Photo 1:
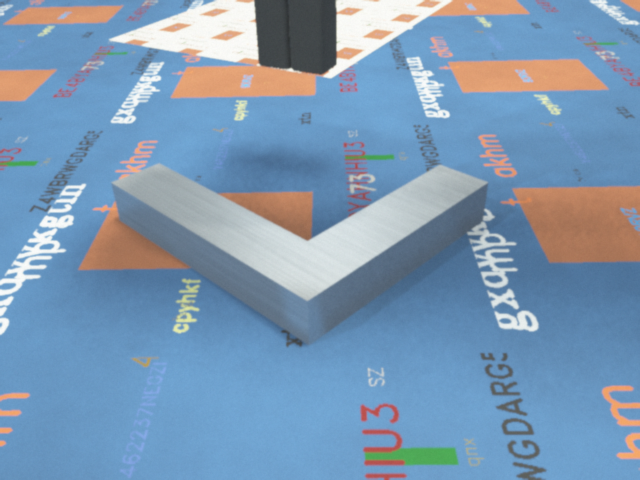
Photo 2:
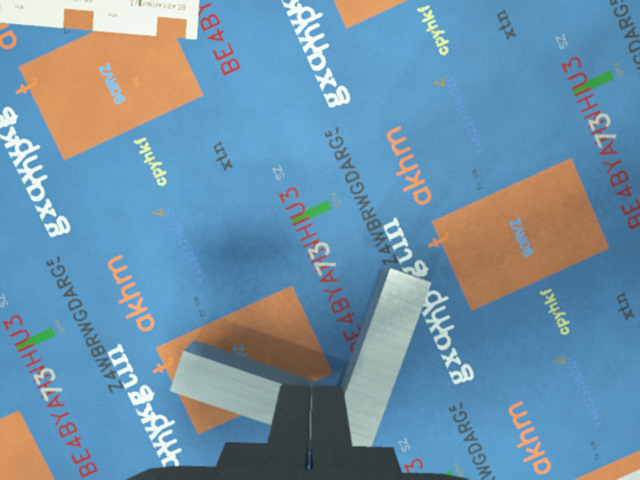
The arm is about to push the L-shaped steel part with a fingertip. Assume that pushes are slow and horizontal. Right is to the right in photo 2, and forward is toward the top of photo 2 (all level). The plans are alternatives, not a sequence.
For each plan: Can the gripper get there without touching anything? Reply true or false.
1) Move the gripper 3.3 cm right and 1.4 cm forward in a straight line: true
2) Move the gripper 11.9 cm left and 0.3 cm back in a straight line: true
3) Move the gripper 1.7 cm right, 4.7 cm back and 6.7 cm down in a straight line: false
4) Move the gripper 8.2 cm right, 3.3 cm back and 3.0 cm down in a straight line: true
